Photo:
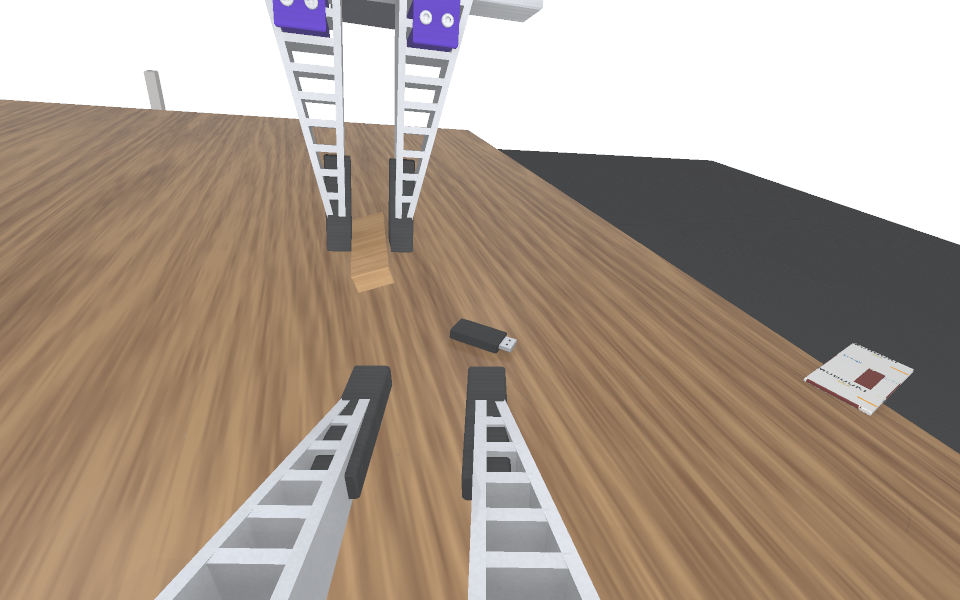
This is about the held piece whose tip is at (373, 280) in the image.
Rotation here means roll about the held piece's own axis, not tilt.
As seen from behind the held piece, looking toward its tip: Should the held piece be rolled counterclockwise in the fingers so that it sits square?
yes
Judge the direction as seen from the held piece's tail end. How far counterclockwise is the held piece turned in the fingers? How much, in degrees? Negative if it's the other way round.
-19
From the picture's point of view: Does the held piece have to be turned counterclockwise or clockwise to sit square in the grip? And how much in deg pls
clockwise, 19 degrees
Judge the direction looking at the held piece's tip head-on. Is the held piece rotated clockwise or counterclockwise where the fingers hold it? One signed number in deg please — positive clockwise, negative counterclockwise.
-19
